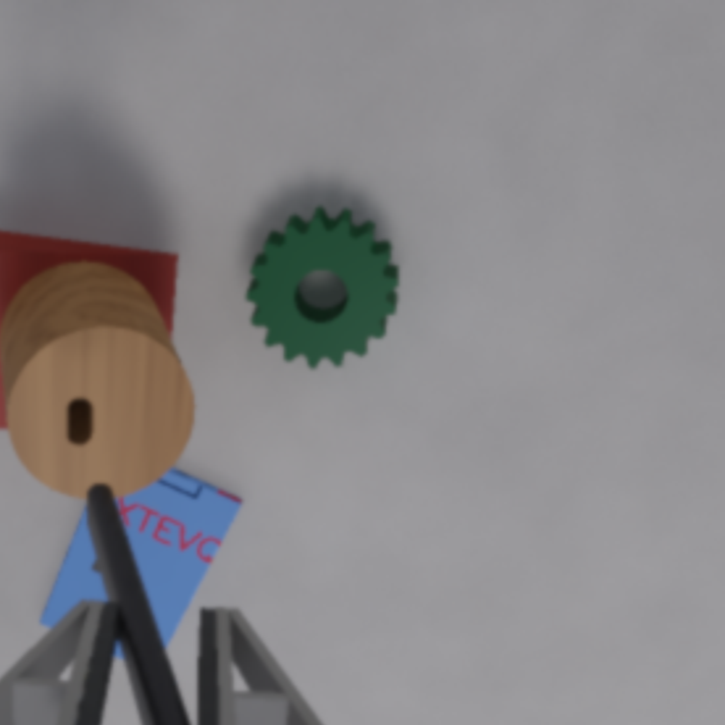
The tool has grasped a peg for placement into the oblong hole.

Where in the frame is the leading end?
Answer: [99, 508]
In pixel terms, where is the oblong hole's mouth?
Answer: [79, 421]
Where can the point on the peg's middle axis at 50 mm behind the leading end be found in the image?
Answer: [145, 660]
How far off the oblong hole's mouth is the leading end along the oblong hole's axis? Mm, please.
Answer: 36 mm
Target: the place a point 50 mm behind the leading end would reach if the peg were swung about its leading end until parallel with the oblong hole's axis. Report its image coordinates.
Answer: [140, 682]
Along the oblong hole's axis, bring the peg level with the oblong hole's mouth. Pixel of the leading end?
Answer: [79, 421]
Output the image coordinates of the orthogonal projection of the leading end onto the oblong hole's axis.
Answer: [100, 509]
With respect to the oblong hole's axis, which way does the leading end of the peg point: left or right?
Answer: left
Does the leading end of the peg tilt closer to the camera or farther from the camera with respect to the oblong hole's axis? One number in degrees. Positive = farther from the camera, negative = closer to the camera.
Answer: 4
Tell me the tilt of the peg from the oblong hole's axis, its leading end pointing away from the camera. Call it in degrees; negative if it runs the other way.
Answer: 4
